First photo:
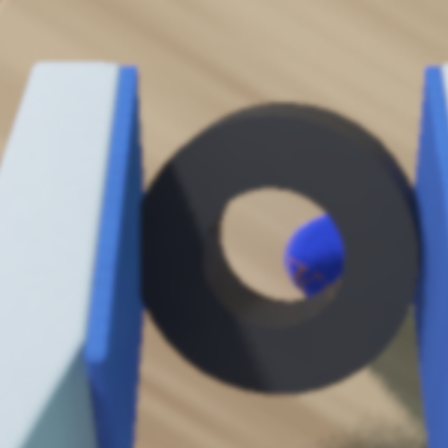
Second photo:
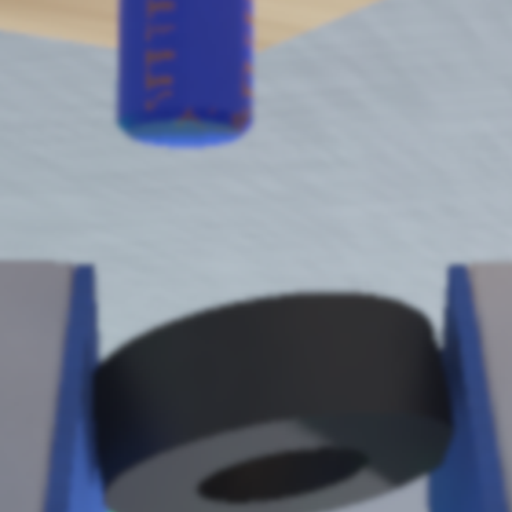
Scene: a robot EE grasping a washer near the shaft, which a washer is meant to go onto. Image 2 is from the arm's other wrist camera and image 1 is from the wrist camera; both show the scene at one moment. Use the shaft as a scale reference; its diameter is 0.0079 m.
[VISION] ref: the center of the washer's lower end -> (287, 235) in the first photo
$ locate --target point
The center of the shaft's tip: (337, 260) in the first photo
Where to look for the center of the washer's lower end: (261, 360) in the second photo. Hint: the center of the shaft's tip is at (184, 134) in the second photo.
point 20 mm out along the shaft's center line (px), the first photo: (354, 263)
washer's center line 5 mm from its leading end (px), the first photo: (277, 252)
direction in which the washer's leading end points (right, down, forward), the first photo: [0.16, -0.11, 0.98]
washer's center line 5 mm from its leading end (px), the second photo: (276, 443)
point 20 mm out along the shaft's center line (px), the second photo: (182, 489)
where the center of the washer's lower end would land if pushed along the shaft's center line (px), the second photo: (261, 142)
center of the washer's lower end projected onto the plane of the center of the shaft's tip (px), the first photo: (284, 237)

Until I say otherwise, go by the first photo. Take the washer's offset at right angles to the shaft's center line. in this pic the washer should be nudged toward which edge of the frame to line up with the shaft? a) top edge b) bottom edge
b

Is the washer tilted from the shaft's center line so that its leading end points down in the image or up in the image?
up

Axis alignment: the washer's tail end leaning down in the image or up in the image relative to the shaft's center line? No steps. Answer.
down

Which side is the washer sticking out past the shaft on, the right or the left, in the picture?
left

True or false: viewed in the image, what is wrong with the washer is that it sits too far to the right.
False

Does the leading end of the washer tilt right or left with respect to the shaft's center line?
right

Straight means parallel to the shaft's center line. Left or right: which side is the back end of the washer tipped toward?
Left

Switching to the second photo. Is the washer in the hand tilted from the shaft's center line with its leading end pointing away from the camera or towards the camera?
away

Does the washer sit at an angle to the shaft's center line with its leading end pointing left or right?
left

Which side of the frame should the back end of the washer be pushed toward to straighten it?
Left
